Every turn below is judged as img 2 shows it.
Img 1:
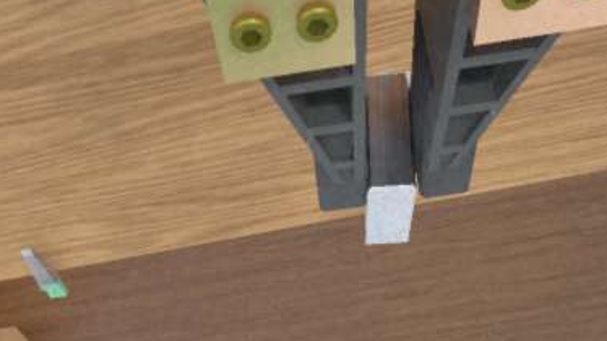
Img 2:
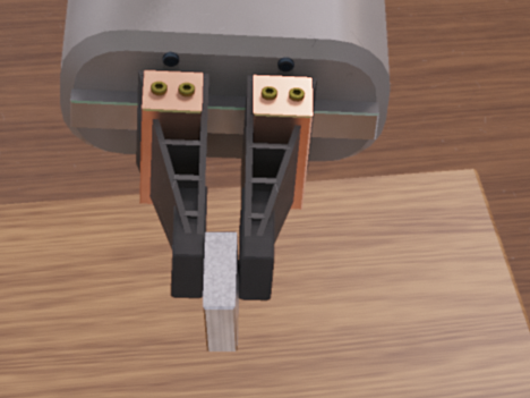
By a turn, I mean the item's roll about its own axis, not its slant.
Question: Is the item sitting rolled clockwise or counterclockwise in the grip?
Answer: counterclockwise
